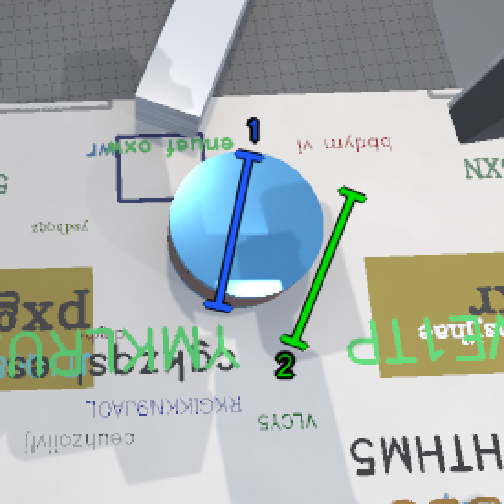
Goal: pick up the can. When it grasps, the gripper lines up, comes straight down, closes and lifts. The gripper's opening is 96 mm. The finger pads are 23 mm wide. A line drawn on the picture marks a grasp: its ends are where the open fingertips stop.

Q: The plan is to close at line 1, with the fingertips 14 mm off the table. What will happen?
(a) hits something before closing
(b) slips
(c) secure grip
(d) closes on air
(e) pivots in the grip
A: c
